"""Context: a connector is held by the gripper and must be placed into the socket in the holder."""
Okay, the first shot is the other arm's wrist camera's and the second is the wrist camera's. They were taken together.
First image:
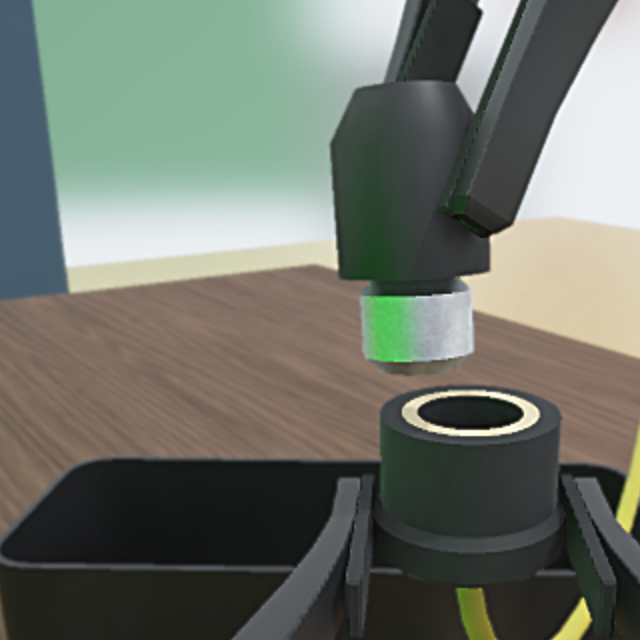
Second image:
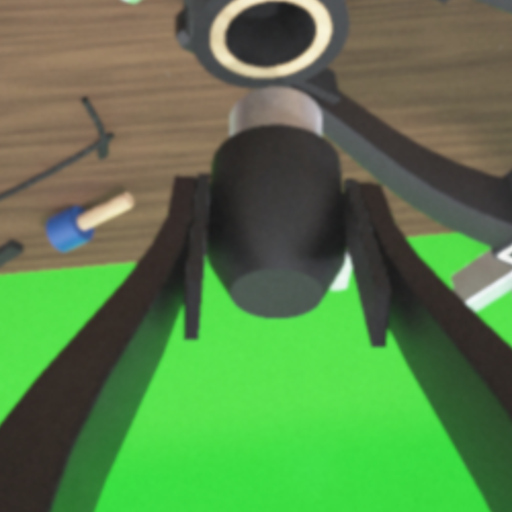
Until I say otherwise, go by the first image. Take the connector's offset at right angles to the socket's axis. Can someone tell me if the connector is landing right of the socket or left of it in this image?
It's landing left of it.

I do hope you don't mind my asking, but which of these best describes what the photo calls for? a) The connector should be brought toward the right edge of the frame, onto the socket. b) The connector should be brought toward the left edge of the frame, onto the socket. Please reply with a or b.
a

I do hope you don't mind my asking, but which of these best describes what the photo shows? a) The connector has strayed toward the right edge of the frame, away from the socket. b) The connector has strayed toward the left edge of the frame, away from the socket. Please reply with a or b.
b

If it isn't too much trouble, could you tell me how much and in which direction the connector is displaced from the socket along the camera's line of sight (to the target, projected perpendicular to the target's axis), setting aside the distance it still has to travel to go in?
6.2 mm toward the camera

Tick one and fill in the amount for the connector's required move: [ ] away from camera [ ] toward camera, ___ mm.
Away from camera, 6.2 mm

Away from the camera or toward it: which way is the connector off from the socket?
toward

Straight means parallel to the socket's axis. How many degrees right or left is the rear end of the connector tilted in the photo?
3° left.

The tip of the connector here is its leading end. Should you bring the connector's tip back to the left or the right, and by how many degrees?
The left, 3°

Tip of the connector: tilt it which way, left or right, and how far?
3° to the left

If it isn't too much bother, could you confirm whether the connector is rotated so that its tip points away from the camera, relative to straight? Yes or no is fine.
No

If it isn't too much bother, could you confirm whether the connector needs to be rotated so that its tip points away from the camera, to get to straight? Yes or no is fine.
Yes
